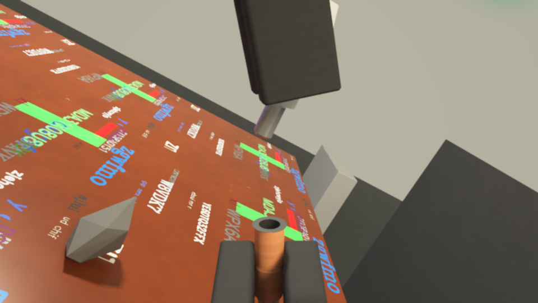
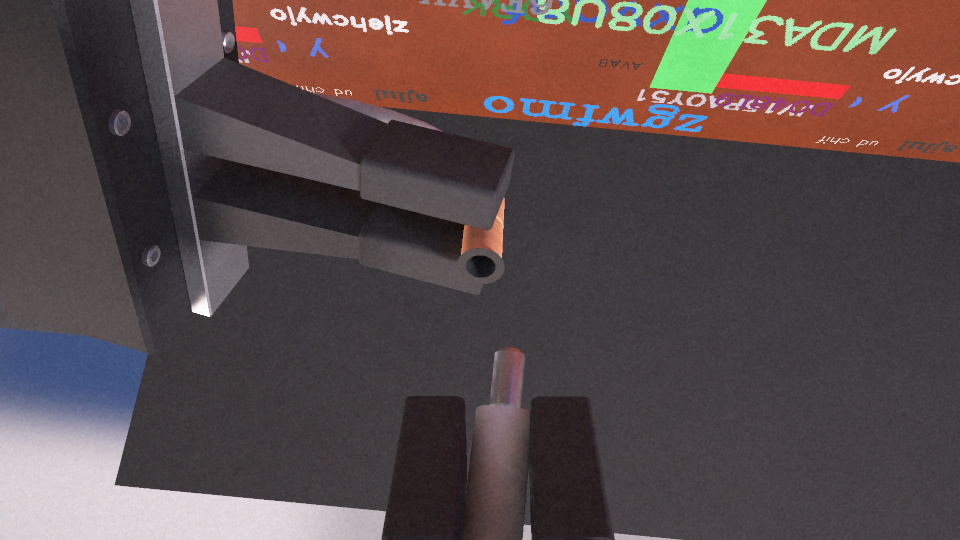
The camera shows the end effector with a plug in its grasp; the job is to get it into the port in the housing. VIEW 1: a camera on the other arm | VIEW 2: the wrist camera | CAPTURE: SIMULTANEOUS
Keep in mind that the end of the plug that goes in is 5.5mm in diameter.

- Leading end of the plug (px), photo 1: [261, 135]
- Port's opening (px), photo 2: [480, 266]
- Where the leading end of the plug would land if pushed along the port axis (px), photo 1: [261, 214]
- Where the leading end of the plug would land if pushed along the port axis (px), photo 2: [513, 261]
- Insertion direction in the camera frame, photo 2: [0.05, -0.66, 0.75]
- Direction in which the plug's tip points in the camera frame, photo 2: [0.11, -0.91, 0.40]
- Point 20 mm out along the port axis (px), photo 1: [270, 157]
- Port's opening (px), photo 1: [269, 224]

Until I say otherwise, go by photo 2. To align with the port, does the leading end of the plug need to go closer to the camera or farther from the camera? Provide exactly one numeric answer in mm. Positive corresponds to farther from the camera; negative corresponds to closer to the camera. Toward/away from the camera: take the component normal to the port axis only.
1.9

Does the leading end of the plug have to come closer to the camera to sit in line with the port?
No
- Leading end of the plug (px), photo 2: [510, 350]

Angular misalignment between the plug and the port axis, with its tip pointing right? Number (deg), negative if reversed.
3
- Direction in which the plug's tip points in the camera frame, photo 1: [-0.43, 0.86, 0.28]
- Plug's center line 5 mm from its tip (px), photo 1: [269, 120]

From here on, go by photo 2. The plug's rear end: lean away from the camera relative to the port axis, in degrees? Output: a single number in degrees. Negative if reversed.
25

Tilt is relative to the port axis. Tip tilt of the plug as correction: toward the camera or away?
As correction, the tip should be tilted 25° away from the camera.

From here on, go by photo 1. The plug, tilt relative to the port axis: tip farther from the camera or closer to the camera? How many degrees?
Farther, 1°
